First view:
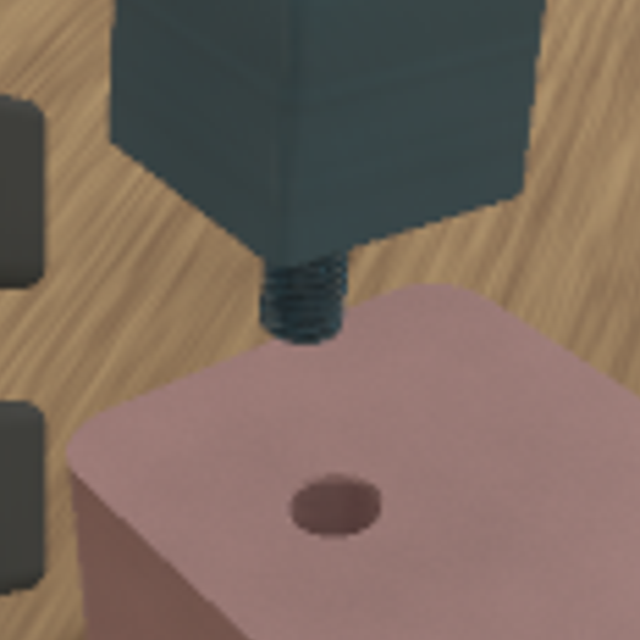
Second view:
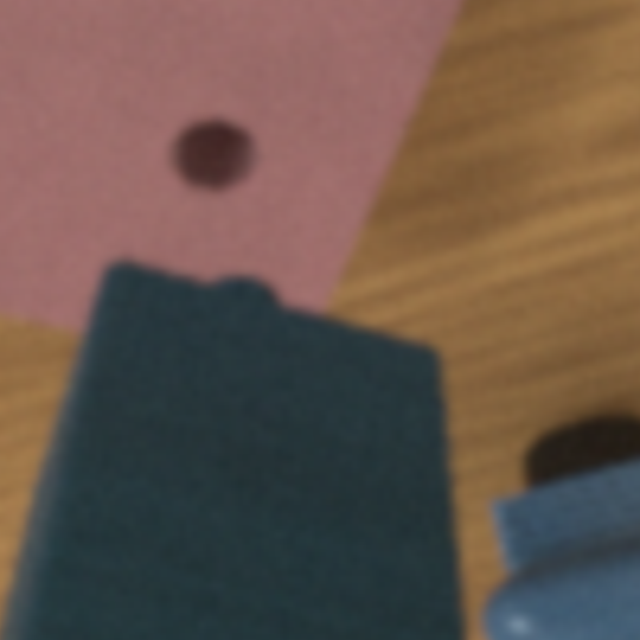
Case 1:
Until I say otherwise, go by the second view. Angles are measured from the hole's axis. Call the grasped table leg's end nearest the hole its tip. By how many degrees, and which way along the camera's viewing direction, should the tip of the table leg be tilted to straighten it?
4° toward the camera

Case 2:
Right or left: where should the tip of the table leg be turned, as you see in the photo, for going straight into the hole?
left

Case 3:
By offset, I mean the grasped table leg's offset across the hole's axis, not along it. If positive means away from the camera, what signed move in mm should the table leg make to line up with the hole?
-2 mm

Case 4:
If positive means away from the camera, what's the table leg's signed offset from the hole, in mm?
+2 mm

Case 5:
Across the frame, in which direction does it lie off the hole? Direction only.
right
